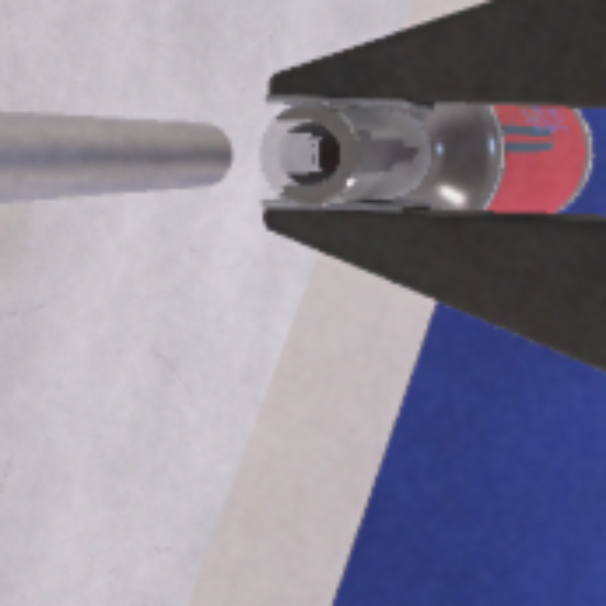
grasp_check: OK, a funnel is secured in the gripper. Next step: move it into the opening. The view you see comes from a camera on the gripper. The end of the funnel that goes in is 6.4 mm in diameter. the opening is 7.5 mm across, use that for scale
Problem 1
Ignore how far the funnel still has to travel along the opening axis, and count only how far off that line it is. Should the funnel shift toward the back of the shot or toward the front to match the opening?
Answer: Toward the back

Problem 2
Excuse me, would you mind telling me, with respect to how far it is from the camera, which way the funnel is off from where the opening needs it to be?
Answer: Too near the camera

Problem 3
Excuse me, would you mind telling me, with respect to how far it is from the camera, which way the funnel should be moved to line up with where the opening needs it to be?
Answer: Farther from the camera

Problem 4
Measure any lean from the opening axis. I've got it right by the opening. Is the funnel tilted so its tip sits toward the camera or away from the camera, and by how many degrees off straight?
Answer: Tip toward the camera, 6°
